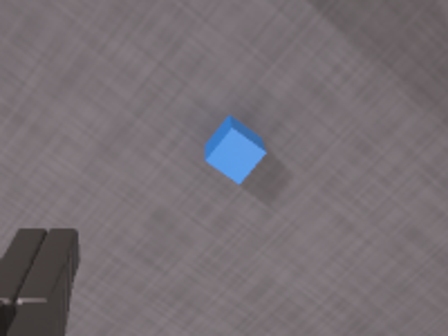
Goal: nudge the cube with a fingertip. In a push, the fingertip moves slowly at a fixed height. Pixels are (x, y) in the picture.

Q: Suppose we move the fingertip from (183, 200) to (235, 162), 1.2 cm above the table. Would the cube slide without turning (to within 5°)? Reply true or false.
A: false

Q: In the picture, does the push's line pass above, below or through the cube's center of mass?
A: Below it

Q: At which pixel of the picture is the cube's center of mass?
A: (234, 148)

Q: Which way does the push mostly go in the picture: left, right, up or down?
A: right
